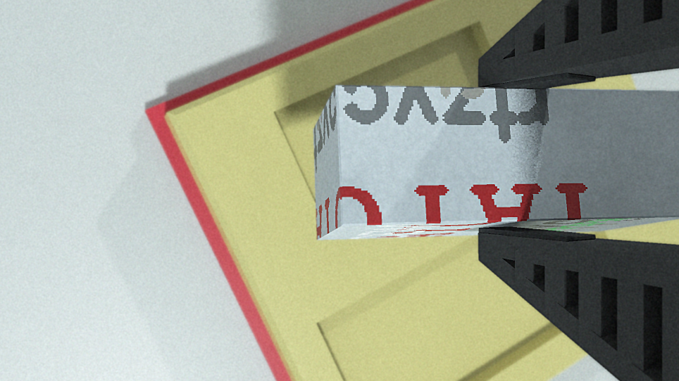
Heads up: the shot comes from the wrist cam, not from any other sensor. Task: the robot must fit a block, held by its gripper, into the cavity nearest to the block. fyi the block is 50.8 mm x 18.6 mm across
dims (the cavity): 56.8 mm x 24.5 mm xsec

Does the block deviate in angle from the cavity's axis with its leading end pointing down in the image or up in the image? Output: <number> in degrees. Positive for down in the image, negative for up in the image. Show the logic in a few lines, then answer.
Leading end at (460, 182)
20 mm back along its center line: (507, 160)
If it were straight, that would be at (525, 183)
The difference has a component of 25.3 px up in the image
At about 6.93 px/mm, that's 25.3 / 6.93 = 3.7 mm
Its rear end leans asin(3.7 / 20) = 11° that way, so its leading end points down in the image
So: 11
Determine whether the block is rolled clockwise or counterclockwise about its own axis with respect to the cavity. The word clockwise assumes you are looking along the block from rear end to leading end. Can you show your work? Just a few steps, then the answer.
Across its leading end, its midline runs from (457, 130) to (464, 235)
Matched to the cavity, that would run from (435, 134) to (485, 229)
So it's rolled about 25° clockwise
So: Clockwise
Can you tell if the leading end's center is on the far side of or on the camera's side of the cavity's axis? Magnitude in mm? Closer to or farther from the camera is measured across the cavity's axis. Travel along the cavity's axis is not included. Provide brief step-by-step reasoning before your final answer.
Leading end at (460, 182), cavity at (402, 111)
Gap along the axis ≈ 41.5 mm
Pushed straight in, it lands at (377, 180)
Its miss has a component of 33.2 px towards the camera
Scale that way ≈ 3.97 px/mm
Offset = 33.2 / 3.97 = 8.4 mm
So: Camera's side, 8.4 mm
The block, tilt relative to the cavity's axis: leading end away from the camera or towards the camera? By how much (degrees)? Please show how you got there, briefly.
Leading end at (460, 182)
20 mm back along its center line: (507, 160)
If it were straight, that would be at (525, 183)
The difference has a component of 13.4 px towards the camera
At about 6.06 px/mm, that's 13.4 / 6.06 = 2.2 mm
Its rear end leans asin(2.2 / 20) = 6° that way, so its leading end points away from the camera
So: Away, 6 deg
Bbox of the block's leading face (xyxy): [312, 129, 599, 240]
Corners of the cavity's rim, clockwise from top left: (273, 111), (479, 20), (516, 111), (318, 211)
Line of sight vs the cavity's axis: 23 deg
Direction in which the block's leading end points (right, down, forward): [-0.19, 0.17, 0.97]
